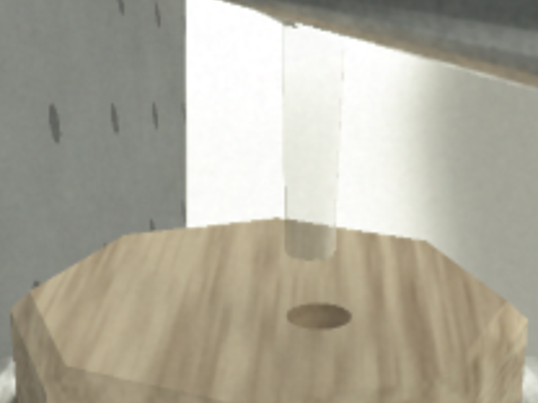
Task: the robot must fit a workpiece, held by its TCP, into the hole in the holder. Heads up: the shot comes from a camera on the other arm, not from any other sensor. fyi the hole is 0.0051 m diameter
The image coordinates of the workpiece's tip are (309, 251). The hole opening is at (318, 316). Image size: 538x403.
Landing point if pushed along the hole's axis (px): (308, 330)
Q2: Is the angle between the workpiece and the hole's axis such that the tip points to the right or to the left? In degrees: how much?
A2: 0.3° left
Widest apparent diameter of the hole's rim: 65 px
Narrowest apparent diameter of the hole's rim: 26 px
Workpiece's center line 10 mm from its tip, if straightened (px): (311, 122)
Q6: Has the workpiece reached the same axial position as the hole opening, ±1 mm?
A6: No
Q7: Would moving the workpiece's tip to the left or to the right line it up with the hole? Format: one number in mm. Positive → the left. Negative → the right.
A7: -0.8
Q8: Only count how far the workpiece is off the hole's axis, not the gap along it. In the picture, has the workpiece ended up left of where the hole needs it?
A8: Yes
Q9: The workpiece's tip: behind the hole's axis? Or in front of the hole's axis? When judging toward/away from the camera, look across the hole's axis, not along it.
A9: In front
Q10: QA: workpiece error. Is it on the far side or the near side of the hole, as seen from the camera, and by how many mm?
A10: Near side, 2.8 mm
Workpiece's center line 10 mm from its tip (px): (311, 121)
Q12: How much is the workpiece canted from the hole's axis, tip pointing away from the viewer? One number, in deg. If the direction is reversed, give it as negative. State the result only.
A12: -1.0
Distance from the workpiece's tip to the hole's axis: 2.9 mm
